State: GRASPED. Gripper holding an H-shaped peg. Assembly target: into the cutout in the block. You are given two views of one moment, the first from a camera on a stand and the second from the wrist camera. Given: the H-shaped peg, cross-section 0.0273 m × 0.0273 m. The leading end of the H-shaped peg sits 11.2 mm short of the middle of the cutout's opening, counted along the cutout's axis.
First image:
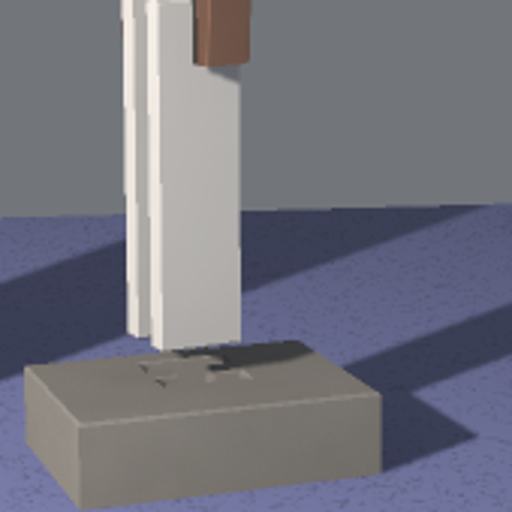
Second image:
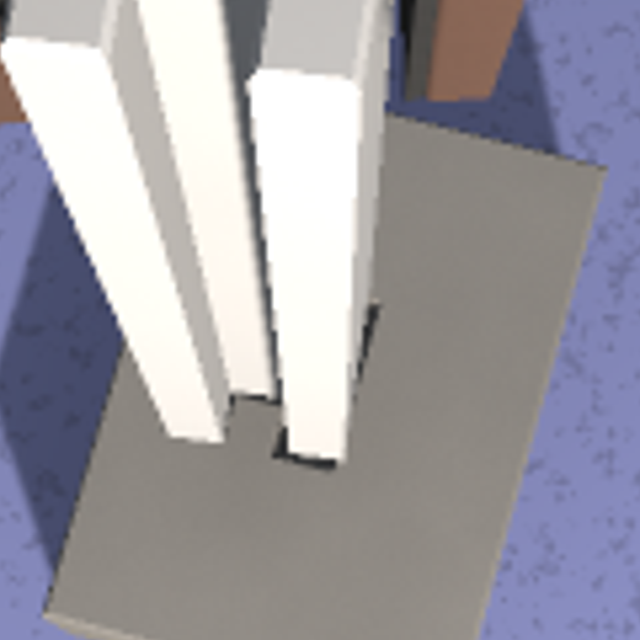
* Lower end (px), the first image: [183, 338]
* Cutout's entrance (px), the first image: [193, 370]
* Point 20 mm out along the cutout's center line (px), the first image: [192, 310]
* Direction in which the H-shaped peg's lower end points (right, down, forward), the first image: [0.01, 0.98, 0.19]
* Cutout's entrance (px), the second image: [270, 363]
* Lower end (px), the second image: [269, 364]
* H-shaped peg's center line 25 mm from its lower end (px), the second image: [261, 306]
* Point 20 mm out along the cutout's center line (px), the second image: [264, 320]
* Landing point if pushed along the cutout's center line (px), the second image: [272, 385]
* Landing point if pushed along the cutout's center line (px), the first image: [184, 372]

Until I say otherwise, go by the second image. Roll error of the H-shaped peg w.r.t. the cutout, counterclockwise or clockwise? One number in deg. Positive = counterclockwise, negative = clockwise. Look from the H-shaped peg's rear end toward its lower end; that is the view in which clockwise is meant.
7

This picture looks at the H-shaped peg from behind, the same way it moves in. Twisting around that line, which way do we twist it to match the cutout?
Clockwise.

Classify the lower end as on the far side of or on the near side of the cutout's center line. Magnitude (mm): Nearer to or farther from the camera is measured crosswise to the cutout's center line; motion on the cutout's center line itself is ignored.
3.8 mm to the near side

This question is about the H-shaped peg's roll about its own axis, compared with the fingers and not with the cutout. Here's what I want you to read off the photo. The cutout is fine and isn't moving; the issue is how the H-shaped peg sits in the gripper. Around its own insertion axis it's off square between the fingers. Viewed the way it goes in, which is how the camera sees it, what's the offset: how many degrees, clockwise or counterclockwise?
11 degrees clockwise

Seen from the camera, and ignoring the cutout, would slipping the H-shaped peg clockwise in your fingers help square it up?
No

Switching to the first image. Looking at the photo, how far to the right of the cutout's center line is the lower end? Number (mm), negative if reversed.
-2.9

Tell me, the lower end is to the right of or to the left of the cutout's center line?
Left
